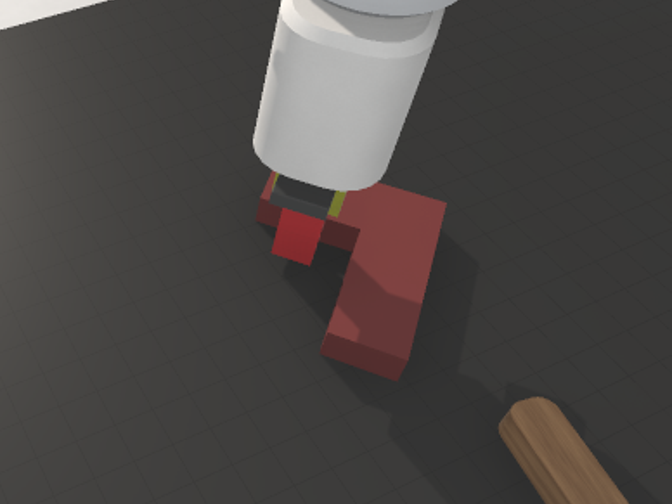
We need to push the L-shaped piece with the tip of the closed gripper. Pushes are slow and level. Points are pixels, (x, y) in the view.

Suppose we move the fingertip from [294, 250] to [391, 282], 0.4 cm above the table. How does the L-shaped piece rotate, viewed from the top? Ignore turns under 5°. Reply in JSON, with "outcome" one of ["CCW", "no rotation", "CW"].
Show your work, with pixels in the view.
In the view, it goes mostly right.
The center of mass is at [361, 249]. Projected to the push's height, it's at [359, 254].
The push's line passes below the center of mass.
Pushing right, below the center of mass, turns it counterclockwise.
Answer: {"outcome": "CCW"}
